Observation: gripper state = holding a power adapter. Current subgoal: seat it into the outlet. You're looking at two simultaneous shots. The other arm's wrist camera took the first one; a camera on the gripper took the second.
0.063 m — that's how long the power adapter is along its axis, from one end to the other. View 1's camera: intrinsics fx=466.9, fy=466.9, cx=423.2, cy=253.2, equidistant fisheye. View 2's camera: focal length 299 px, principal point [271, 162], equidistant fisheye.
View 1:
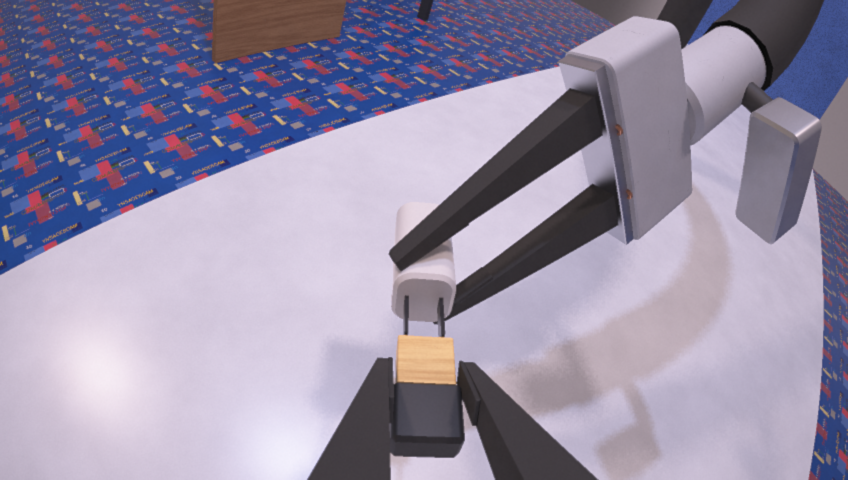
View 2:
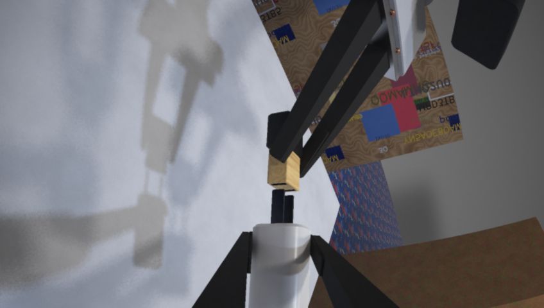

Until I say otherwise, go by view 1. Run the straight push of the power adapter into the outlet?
Yes. It's lined up and straight, so push it straight in.
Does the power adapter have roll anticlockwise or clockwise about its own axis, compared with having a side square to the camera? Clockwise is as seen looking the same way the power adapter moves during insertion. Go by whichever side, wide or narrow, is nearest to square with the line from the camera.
Anticlockwise
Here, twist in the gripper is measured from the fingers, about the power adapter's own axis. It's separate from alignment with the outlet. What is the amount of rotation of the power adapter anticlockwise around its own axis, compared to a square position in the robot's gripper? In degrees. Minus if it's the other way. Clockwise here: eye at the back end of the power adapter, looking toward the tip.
29
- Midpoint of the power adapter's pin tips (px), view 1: [423, 339]
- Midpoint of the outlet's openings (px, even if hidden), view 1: [424, 345]
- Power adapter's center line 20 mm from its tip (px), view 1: [423, 296]
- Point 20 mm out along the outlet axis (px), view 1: [423, 301]
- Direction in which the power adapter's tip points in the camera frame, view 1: [0.02, 0.67, -0.74]
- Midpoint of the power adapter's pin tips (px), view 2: [283, 192]
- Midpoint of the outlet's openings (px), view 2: [283, 187]
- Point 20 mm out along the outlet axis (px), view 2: [282, 225]
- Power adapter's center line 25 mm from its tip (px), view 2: [281, 241]
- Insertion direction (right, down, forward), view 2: [0.05, -0.94, 0.34]
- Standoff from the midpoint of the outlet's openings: 0.003 m
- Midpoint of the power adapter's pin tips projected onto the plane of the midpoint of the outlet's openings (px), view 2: [283, 187]
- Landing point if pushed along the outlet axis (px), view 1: [424, 345]
